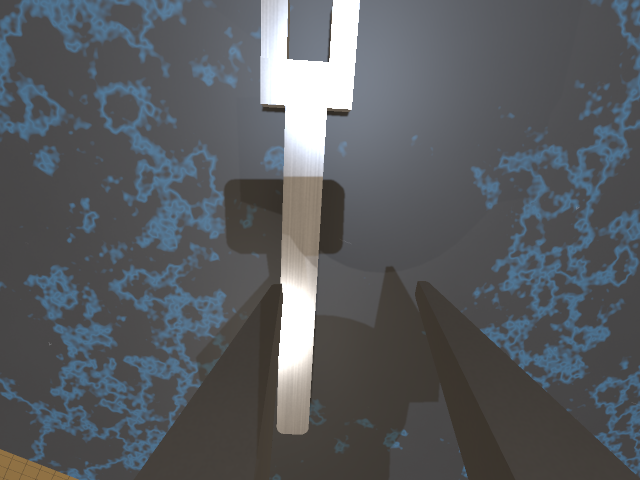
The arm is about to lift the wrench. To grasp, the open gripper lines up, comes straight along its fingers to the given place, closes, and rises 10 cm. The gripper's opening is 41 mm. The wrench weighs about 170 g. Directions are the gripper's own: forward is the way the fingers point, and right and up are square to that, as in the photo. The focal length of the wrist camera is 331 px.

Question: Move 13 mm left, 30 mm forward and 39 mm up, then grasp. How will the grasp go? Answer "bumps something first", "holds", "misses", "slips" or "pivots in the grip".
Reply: misses
